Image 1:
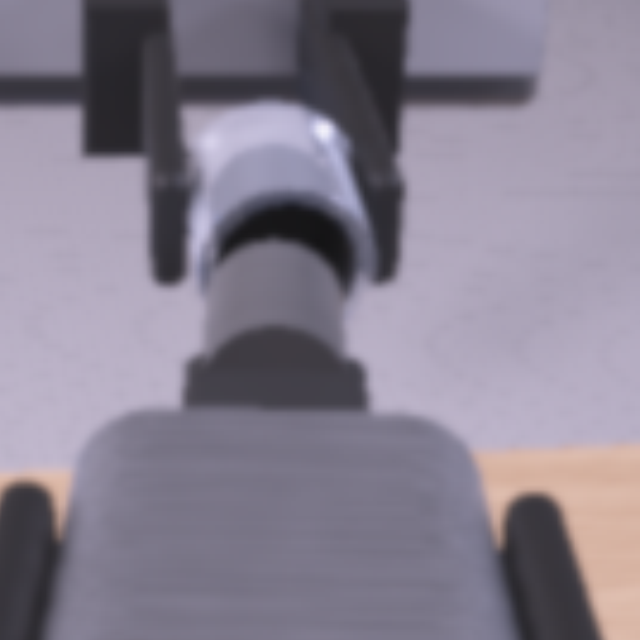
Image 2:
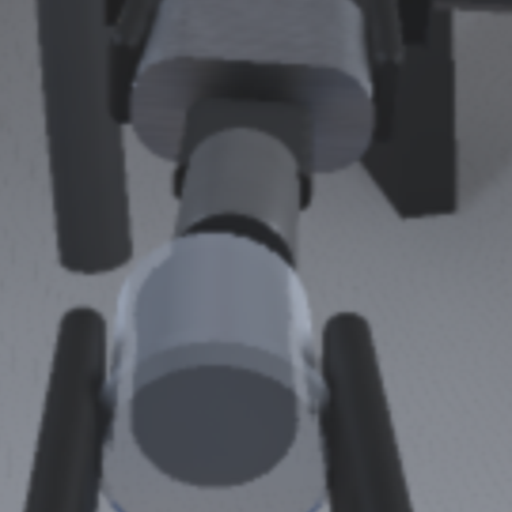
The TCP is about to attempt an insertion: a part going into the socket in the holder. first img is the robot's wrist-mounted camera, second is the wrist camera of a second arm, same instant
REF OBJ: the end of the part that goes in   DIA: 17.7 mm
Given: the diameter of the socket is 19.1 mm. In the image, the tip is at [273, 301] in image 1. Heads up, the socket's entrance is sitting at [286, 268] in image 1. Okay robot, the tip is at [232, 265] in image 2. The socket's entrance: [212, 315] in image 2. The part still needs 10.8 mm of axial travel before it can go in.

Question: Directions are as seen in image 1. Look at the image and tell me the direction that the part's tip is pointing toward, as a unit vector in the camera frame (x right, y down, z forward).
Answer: [0.02, -0.29, 0.96]

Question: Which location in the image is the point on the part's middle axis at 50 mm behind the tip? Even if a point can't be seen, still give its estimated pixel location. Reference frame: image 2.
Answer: [251, 103]

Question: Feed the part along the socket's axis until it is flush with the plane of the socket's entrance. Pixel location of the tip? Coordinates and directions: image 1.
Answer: [265, 261]

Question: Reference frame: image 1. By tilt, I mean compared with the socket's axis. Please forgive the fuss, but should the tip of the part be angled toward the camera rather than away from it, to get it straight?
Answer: Yes

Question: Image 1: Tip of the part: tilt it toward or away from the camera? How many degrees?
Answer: Toward, 4°

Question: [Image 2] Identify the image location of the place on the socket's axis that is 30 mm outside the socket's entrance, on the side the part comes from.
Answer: [210, 204]

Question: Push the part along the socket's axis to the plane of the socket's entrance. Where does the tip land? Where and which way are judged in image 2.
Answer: [234, 309]

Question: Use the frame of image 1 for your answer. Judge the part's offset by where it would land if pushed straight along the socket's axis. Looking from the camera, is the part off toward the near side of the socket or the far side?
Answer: Near side

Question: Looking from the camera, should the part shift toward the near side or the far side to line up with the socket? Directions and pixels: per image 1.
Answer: Far side

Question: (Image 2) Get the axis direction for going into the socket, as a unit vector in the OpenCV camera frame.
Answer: [-0.03, 0.30, -0.95]

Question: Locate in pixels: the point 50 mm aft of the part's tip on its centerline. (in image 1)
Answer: [276, 529]

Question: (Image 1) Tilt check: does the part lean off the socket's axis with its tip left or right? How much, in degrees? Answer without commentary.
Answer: right, 5°

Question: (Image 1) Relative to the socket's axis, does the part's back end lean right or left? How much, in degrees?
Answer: left, 5°

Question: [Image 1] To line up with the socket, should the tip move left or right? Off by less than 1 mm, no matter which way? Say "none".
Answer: right

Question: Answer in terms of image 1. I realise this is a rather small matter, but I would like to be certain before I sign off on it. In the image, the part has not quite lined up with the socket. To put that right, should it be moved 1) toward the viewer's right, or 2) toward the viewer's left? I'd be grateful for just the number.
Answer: 1

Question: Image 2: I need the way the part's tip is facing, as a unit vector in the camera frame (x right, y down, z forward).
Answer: [-0.12, 0.35, -0.93]
